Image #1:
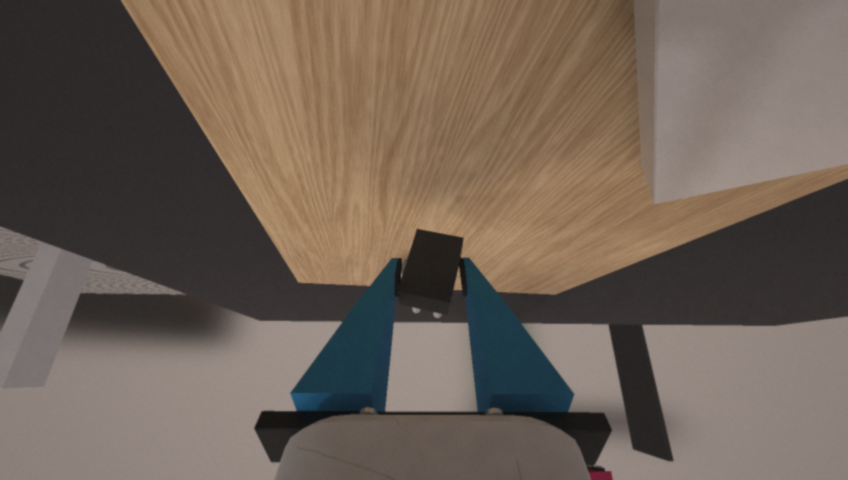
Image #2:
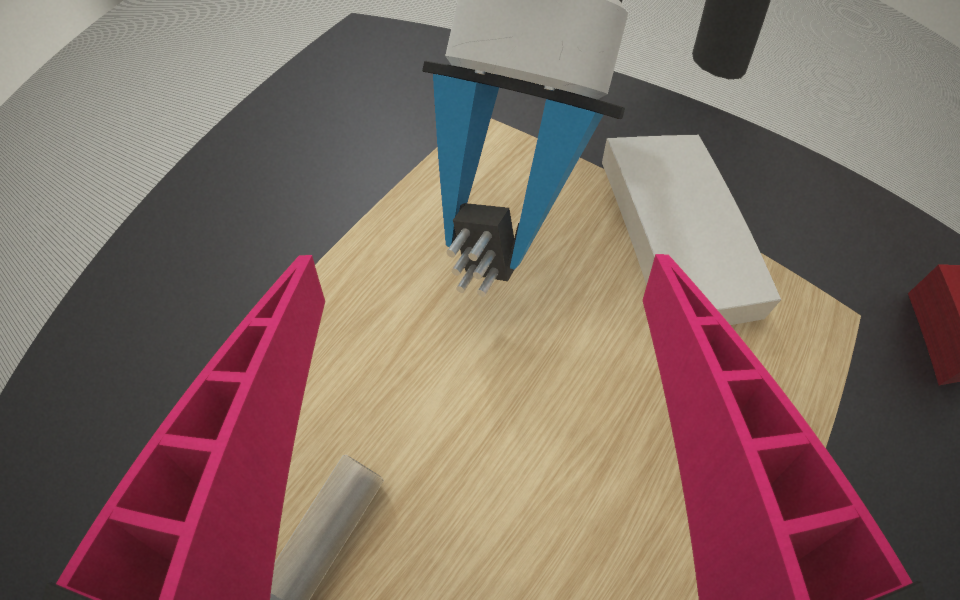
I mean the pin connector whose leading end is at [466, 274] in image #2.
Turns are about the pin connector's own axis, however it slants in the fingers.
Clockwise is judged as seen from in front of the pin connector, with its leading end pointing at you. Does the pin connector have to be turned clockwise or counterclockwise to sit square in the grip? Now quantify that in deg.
Clockwise, 13.5°
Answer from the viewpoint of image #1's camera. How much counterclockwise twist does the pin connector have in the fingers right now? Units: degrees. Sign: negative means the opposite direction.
-13.5
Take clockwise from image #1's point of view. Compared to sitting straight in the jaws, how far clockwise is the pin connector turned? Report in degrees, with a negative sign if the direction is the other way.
13.5
